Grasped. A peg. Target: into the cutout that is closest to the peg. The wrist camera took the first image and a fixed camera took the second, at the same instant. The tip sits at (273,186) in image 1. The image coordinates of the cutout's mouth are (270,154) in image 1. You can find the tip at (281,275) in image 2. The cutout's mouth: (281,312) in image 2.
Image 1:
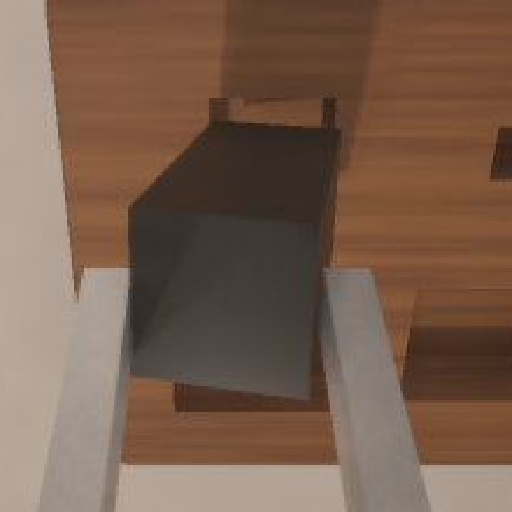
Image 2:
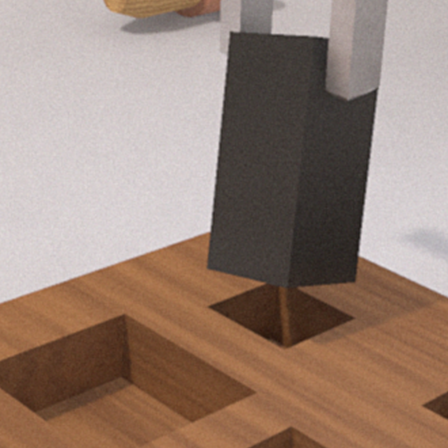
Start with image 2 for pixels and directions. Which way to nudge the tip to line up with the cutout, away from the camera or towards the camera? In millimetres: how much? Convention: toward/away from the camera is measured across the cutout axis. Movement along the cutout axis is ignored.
1.4 mm away
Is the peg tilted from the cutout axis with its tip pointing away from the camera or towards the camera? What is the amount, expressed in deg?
17.8° towards
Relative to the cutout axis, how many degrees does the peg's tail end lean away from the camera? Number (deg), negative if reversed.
+17.8
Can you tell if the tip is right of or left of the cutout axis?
left
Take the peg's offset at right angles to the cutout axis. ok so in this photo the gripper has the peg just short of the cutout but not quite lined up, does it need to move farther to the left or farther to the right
farther to the right
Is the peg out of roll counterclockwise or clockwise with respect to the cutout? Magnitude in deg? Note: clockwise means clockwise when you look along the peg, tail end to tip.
0.0°
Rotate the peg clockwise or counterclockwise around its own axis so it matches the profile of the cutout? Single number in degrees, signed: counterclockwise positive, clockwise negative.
0.0
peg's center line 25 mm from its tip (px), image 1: (255,224)
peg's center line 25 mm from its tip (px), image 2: (291,178)
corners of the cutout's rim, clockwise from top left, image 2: (206,306), (278,278), (356,318), (284,350)
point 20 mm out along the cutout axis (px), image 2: (289,243)
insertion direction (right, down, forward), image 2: [-0.05, 0.89, 0.46]
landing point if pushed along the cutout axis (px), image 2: (276,314)
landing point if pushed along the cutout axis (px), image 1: (270,161)
